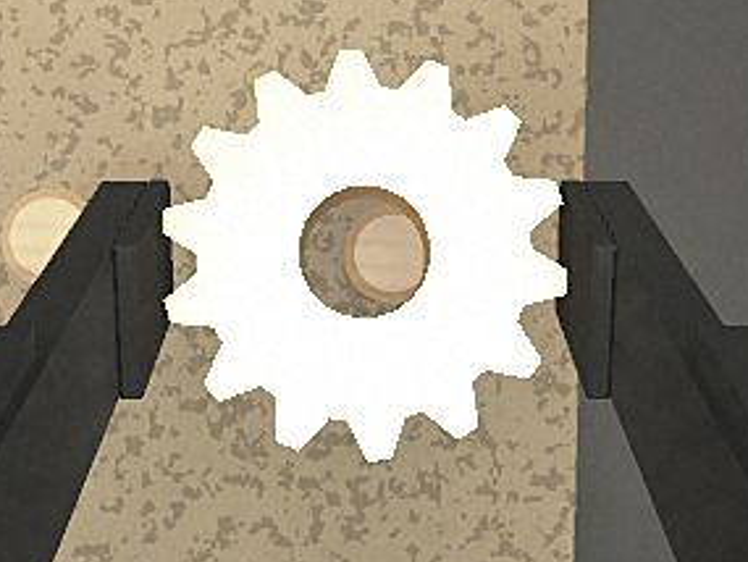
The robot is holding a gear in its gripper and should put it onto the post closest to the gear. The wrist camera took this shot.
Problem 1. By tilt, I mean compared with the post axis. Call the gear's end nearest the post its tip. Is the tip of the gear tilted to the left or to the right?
The tip is tilted to the right.
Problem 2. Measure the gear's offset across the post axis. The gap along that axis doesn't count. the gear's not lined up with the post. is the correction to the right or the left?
to the right
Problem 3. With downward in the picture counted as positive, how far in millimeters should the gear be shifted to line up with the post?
-1.4 mm
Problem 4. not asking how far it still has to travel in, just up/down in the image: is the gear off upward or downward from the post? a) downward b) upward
a
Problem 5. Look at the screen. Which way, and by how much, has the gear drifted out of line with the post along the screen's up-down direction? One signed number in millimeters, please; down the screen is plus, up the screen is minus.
+1.4 mm
